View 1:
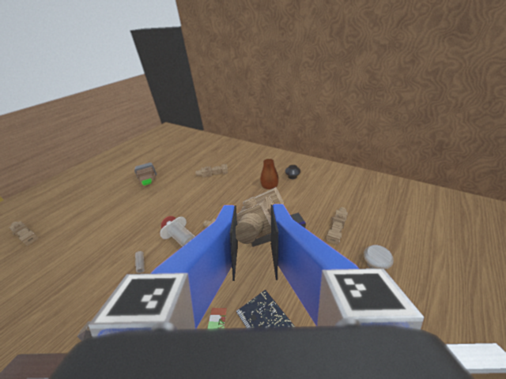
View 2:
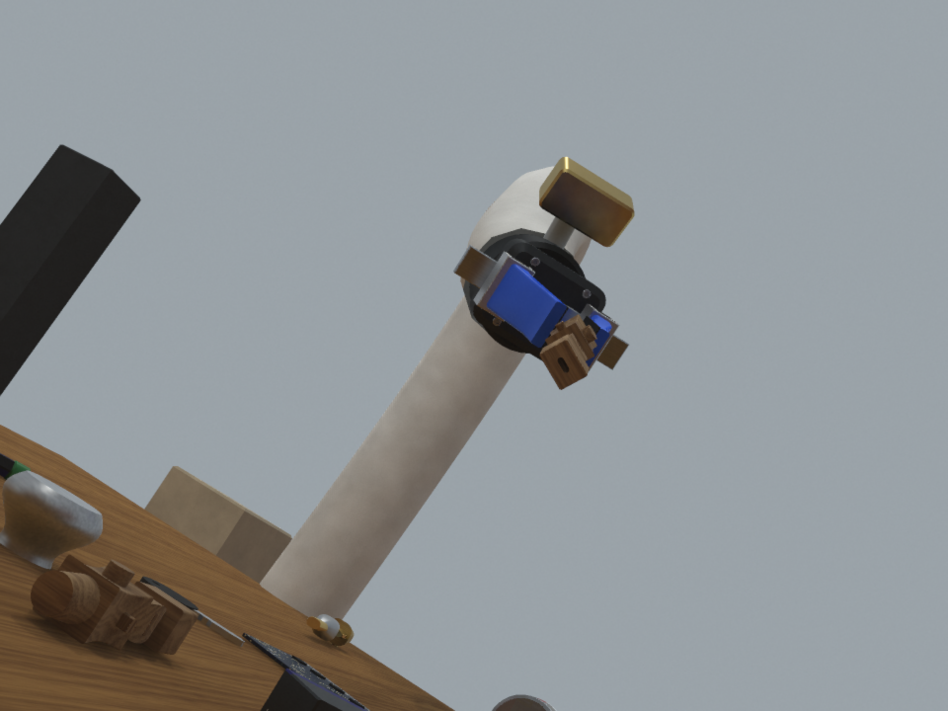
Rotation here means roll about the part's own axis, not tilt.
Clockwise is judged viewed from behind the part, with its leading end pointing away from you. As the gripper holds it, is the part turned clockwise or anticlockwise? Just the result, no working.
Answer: anticlockwise

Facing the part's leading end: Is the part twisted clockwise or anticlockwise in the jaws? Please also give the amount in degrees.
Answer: clockwise, 25°

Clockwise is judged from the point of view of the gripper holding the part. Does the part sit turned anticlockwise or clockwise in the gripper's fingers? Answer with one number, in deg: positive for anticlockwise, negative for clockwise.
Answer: 25

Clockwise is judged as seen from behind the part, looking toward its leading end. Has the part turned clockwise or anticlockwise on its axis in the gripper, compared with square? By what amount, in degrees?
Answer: anticlockwise, 25°
